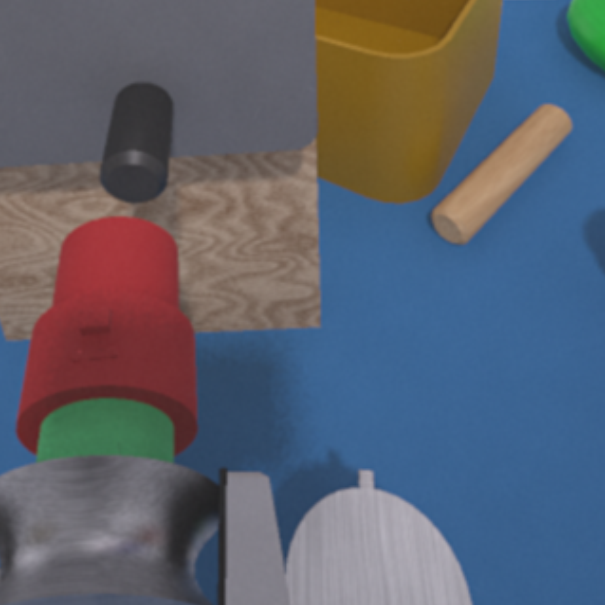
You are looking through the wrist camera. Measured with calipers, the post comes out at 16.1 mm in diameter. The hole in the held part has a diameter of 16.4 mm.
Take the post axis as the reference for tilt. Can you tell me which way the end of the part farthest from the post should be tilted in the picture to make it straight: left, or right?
Left
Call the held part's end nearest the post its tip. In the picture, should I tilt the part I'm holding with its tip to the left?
No
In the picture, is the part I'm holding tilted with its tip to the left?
Yes
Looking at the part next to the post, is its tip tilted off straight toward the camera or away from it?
Its tip is tilted off toward the camera.
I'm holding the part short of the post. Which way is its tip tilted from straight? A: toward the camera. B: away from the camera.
A
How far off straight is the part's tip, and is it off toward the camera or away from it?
6°, toward the camera
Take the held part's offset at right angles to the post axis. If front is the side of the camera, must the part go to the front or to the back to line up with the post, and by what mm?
To the back, 2.3 mm.
